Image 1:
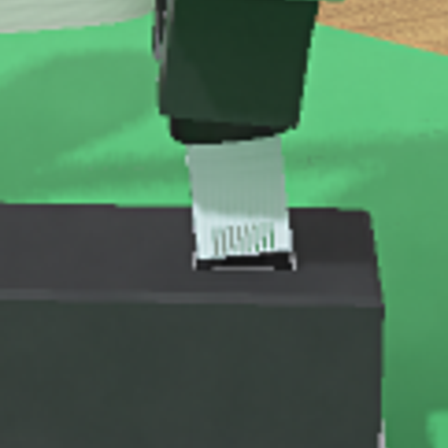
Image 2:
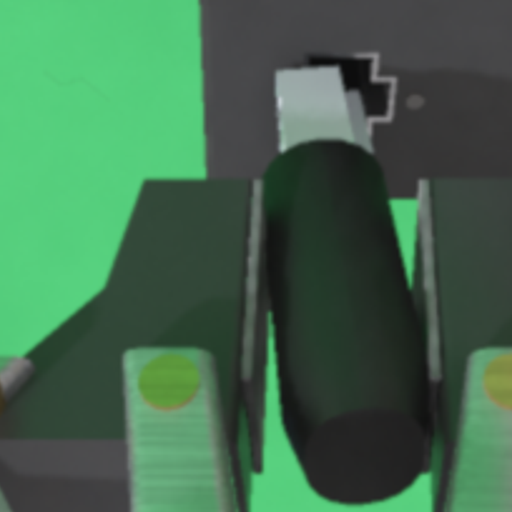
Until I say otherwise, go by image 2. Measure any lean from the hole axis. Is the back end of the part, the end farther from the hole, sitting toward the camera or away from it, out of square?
Toward the camera
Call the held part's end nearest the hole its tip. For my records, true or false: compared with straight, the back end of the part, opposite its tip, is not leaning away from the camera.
True
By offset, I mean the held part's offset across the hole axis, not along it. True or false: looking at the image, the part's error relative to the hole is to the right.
False
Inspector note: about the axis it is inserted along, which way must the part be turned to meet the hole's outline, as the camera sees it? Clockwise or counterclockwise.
clockwise
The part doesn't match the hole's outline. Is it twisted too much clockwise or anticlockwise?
anticlockwise
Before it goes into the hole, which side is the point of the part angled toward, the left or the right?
It's angled toward the left.
